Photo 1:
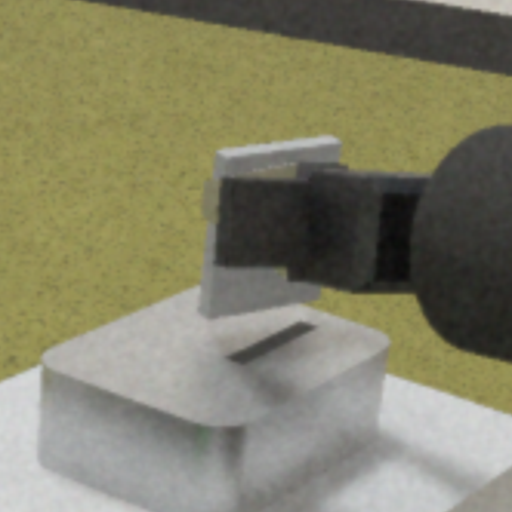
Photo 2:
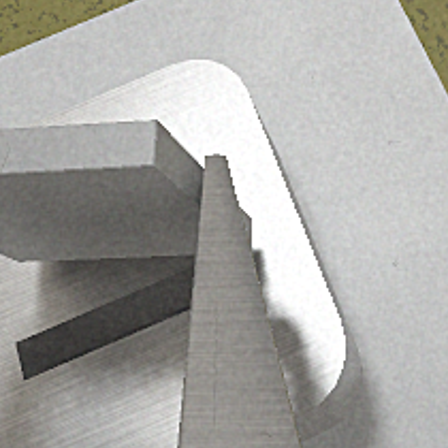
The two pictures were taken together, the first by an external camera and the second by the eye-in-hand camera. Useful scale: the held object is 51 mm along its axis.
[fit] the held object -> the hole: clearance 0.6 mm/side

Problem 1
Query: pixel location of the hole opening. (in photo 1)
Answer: x=272, y=342
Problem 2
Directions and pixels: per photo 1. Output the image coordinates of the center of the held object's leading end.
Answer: x=259, y=306
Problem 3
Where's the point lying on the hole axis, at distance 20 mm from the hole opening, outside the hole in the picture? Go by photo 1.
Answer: x=279, y=279
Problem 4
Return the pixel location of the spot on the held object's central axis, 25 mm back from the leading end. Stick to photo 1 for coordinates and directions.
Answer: x=269, y=230
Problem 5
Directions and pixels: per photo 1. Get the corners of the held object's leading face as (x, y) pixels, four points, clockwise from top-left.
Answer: x=197, y=313, x=308, y=293, x=319, y=300, x=207, y=321
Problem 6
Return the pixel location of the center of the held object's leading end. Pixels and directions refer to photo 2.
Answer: x=135, y=240
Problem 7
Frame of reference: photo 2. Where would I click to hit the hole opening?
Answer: x=133, y=312
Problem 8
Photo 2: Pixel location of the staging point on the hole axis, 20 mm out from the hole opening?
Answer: x=92, y=287
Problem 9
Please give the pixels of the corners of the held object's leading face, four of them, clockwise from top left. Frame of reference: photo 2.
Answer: x=23, y=229, x=253, y=219, x=252, y=252, x=19, y=262
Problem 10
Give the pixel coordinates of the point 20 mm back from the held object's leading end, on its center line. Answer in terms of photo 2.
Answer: x=90, y=213
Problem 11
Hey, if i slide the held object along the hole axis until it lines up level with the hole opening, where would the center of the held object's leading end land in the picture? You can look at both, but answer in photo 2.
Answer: x=147, y=251
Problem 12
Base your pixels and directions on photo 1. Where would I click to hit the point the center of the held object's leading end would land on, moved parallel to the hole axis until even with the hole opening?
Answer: x=256, y=328
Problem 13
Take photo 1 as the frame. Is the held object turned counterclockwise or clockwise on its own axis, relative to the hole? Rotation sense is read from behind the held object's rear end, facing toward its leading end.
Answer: clockwise
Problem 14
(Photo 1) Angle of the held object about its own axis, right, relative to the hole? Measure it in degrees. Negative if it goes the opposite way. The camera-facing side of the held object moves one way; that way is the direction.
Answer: -22
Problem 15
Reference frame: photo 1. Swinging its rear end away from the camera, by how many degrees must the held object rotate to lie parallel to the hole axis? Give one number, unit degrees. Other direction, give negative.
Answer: 3
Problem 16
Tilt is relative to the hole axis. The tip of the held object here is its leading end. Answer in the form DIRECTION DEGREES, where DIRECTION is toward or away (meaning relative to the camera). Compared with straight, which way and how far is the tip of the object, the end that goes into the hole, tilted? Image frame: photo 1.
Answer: away 3
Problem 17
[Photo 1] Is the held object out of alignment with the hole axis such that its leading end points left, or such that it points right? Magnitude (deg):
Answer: 1 degree left
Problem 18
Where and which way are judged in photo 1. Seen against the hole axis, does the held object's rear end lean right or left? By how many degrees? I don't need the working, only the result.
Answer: 1 degree right
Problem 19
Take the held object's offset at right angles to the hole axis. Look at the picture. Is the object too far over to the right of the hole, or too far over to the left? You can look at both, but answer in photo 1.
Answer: left
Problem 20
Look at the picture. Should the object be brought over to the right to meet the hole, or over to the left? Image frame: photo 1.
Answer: right
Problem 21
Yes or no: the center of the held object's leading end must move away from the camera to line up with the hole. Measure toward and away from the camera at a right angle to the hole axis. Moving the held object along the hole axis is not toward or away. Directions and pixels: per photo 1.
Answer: no
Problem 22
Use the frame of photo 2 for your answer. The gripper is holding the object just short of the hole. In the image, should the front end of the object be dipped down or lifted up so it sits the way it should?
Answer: down
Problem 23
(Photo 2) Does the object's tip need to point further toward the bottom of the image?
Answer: Yes
